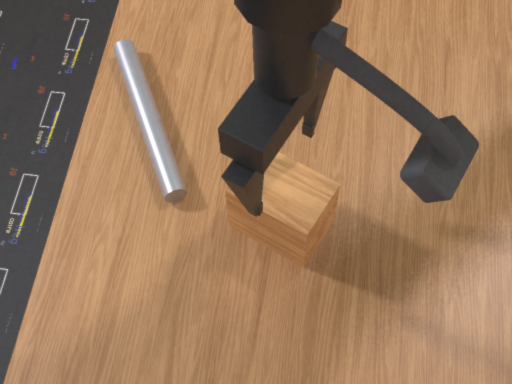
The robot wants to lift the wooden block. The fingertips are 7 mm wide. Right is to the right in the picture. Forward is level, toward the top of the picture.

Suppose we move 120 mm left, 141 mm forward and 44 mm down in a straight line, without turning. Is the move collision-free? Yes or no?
Yes
